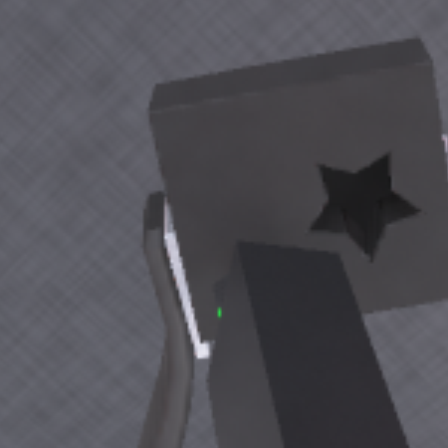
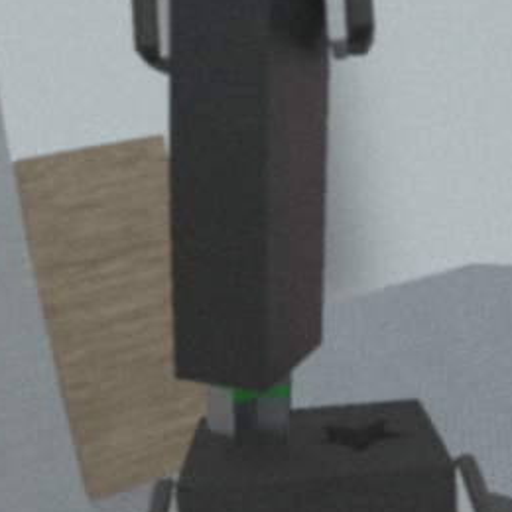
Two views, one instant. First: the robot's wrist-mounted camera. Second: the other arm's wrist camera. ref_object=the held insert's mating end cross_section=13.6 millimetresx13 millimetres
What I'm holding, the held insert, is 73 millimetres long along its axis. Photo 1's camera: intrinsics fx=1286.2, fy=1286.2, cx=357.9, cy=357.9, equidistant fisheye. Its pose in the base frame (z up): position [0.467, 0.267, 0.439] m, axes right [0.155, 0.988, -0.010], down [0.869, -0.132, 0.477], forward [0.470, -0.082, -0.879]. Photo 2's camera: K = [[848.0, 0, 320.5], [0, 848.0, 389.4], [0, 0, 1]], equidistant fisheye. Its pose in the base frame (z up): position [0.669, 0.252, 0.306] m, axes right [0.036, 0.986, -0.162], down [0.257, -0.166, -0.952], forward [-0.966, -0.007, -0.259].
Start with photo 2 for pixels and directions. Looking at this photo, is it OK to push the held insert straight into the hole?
No. Swing the held insert's rear end 5° left and 8° farther from the camera, pivoting on its leading end. Roll it 22° counterclockwise, as seen from its rear end. Move the held insert 16.5 mm right and 6.5 mm farther from the camera. Then guide it straight in.
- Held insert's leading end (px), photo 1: [260, 275]
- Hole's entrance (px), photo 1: [361, 205]
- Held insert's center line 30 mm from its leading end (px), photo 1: [289, 392]
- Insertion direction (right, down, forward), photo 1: [-0.08, -0.45, 0.89]
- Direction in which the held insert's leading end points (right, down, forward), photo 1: [-0.19, -0.55, 0.81]
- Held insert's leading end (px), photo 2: [252, 431]
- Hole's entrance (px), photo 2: [356, 434]
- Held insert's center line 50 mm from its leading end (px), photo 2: [253, 104]
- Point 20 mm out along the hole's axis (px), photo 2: [348, 314]
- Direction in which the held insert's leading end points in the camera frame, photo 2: [-0.02, 0.93, 0.38]
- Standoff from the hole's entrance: 3.9 mm
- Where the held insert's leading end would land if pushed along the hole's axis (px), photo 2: [255, 455]
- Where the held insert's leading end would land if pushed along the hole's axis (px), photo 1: [260, 265]
